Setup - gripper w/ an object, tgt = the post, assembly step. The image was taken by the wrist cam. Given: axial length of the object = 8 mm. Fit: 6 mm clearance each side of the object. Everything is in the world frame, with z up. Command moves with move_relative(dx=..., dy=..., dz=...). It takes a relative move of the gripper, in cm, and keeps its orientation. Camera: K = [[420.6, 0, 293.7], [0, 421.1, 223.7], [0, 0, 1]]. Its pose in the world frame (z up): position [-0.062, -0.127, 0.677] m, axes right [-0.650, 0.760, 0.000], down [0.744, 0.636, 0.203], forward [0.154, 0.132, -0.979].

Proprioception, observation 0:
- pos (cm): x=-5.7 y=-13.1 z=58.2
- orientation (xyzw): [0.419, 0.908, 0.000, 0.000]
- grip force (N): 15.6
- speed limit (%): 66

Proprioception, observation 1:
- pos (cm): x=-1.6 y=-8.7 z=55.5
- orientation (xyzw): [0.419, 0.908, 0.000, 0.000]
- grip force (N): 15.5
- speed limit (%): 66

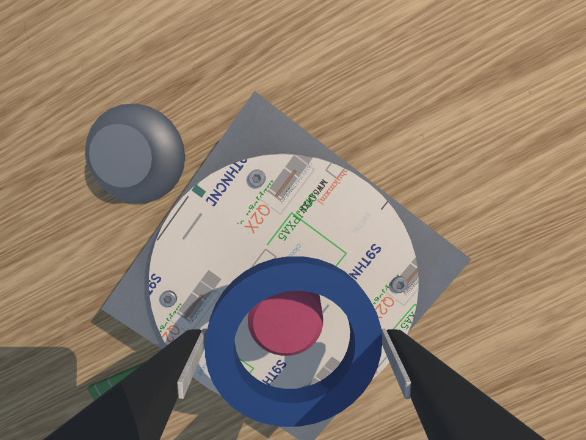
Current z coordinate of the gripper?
55.5 cm
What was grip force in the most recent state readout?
15.5 N
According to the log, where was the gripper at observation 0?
x=-5.7 y=-13.1 z=58.2
